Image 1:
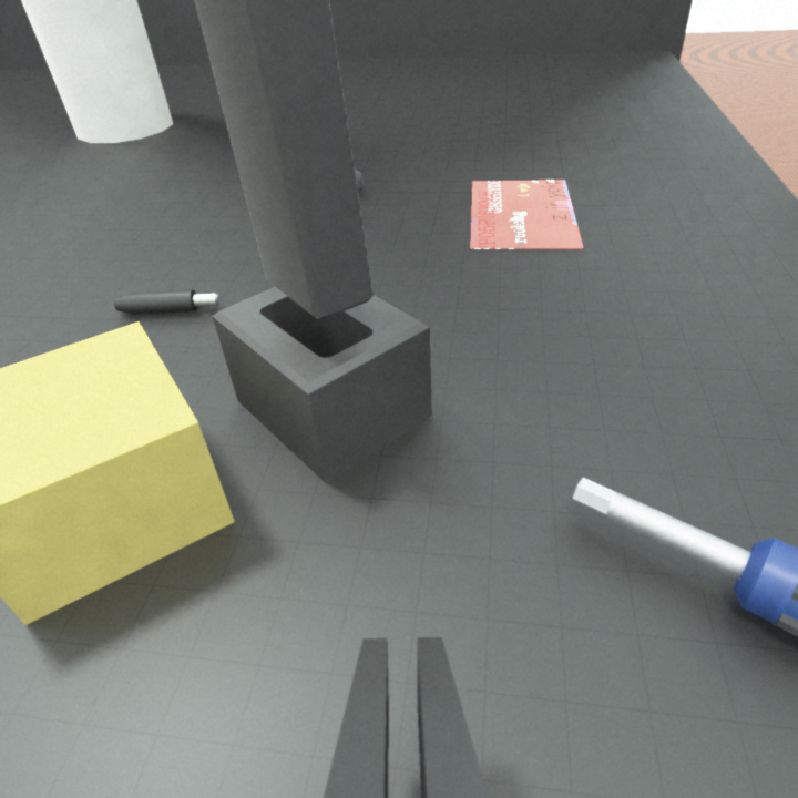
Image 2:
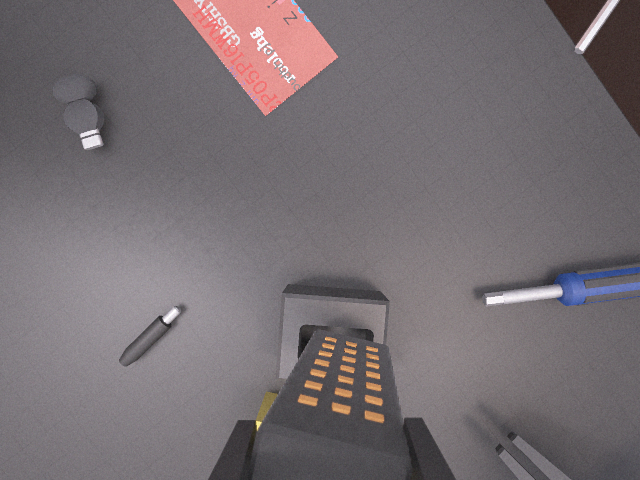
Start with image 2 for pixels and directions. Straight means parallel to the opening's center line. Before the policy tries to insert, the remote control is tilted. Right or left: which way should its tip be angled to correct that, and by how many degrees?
Left, 6 degrees
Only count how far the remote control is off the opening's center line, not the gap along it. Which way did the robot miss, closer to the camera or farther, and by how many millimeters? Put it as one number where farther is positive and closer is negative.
+2 mm
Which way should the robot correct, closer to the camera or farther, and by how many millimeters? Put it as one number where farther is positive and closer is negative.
-2 mm
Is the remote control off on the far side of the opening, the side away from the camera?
Yes
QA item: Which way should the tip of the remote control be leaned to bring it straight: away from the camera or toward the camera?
The tip should be leaned 2° toward the camera.
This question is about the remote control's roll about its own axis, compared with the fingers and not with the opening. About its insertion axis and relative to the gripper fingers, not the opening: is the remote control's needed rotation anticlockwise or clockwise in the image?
anticlockwise
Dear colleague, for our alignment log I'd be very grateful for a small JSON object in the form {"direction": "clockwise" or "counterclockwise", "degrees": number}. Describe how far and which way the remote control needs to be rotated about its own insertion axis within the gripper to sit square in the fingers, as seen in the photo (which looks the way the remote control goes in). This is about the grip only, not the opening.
{"direction": "counterclockwise", "degrees": 13}
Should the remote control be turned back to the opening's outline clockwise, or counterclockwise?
counterclockwise
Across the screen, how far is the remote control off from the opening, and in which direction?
6 mm to the right
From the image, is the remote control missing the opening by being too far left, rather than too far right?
No
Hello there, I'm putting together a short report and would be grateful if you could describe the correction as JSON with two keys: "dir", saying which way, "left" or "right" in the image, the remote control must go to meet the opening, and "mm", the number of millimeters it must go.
{"dir": "left", "mm": 6}
